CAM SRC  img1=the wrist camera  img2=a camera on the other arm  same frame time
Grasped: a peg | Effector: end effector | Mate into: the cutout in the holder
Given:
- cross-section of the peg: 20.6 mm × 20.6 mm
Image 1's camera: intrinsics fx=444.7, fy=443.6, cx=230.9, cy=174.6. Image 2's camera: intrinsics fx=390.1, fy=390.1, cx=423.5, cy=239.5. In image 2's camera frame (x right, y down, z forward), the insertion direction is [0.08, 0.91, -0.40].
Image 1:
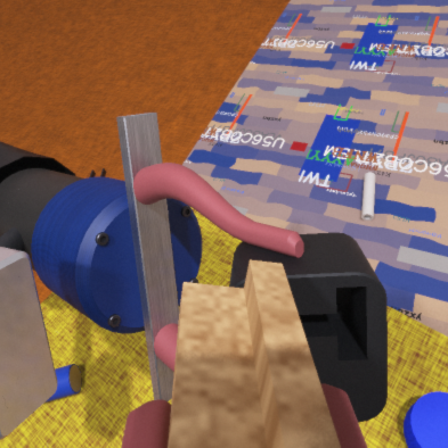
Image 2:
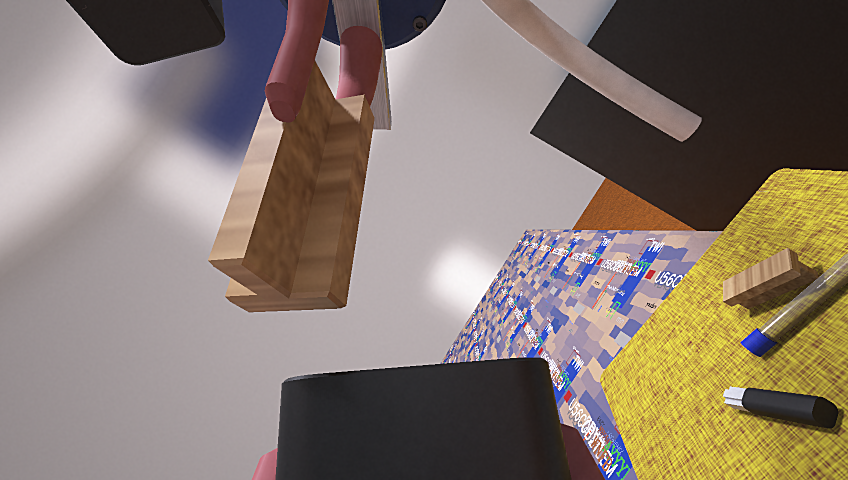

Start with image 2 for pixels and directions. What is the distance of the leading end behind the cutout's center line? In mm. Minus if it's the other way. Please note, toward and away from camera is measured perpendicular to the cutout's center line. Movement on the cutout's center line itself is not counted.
-19.1
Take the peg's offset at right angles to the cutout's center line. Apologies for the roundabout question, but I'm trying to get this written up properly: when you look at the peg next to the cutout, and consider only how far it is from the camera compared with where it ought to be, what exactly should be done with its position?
Move it farther from the camera
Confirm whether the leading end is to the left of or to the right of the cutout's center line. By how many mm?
21.1 mm left
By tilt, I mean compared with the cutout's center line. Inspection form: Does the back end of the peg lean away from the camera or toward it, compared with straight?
The back end leans 4° away from the camera.
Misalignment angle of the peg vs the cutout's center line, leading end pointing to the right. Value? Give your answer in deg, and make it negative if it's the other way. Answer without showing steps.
-8
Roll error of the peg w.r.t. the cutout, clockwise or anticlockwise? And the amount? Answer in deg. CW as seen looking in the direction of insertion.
14° clockwise
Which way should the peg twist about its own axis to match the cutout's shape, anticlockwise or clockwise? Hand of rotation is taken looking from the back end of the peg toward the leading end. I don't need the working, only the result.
Anticlockwise
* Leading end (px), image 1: (227, 296)
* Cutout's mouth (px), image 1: (325, 325)
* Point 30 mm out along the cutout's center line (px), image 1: (348, 410)
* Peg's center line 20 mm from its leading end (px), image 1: (233, 361)
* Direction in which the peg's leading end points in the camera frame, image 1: [-0.06, -0.33, 0.94]
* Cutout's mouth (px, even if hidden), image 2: (379, 381)
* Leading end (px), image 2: (264, 290)
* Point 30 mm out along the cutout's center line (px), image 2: (375, 249)
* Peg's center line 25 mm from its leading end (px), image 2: (295, 174)
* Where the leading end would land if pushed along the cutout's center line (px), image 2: (256, 379)
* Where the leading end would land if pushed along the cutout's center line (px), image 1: (231, 270)
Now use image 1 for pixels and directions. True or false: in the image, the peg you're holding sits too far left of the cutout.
True
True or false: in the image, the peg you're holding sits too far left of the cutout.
True
